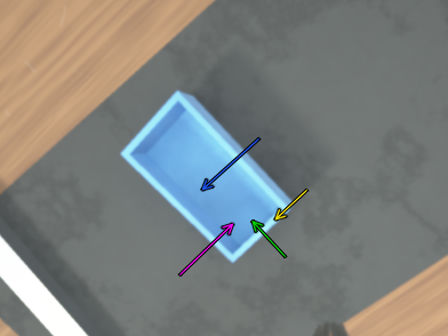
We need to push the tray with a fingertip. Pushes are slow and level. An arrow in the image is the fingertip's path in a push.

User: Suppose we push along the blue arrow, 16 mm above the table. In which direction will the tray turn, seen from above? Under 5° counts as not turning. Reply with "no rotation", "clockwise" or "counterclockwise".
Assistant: no rotation
